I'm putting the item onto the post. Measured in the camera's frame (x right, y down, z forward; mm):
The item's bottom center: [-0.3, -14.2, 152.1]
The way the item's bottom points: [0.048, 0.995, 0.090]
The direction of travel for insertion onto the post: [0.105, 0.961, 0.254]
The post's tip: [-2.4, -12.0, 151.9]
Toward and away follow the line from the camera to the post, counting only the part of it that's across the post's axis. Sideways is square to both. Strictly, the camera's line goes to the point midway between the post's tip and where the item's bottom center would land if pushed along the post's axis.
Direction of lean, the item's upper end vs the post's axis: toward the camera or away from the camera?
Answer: away
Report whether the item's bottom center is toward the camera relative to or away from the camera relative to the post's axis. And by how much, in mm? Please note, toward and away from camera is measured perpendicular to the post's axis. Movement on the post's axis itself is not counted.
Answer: 0.7 mm away
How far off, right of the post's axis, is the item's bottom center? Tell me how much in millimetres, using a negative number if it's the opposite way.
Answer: 2.3
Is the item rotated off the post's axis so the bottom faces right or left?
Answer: left
